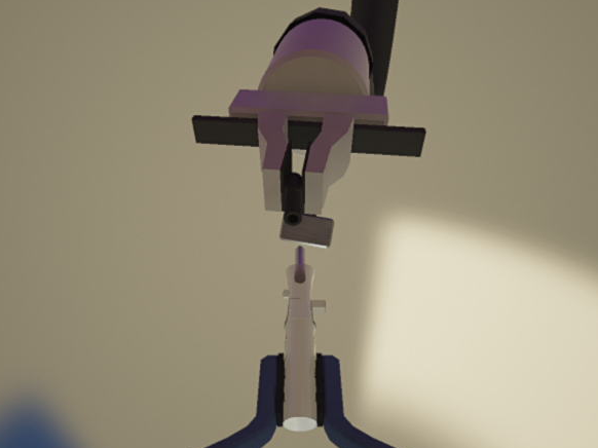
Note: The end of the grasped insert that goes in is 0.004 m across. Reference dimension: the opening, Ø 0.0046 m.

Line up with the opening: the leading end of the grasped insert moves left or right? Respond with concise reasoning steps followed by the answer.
Tip at (300, 247), opening at (292, 218)
Gap along the axis ≈ 10.8 mm
Pushed straight in, it lands at (300, 229)
Its miss has a component of 7.2 px right
Scale that way ≈ 2.42 px/mm
Offset = 7.2 / 2.42 = 3.0 mm
So: left

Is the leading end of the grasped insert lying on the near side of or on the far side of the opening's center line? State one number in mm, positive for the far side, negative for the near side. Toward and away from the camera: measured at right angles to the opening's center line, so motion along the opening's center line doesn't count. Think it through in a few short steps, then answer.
Tip at (300, 247), opening at (292, 218)
Gap along the axis ≈ 10.8 mm
Pushed straight in, it lands at (300, 229)
Its miss has a component of 10.3 px to the far side
Scale that way ≈ 1.83 px/mm
Offset = 10.3 / 1.83 = 5.6 mm
So: 5.6

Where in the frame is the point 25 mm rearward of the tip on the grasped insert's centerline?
(300, 297)

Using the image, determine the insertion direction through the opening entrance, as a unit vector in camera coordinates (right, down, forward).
[0.00, -0.65, 0.76]

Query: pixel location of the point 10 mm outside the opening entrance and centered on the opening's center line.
(292, 235)
